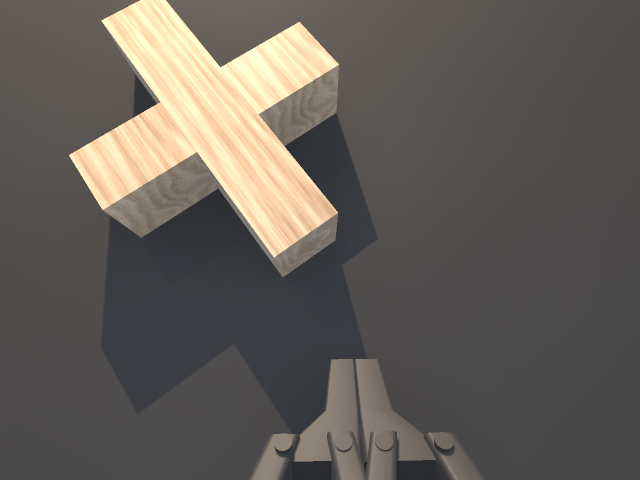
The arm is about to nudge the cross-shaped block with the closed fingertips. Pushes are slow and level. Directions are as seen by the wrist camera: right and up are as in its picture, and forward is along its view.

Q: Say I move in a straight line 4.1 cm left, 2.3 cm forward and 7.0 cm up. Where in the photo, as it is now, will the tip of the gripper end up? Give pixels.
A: (241, 180)

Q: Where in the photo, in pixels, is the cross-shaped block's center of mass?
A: (219, 131)

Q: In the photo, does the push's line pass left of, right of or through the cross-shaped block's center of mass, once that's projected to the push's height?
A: Through it

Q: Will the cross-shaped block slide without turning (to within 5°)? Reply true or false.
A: true
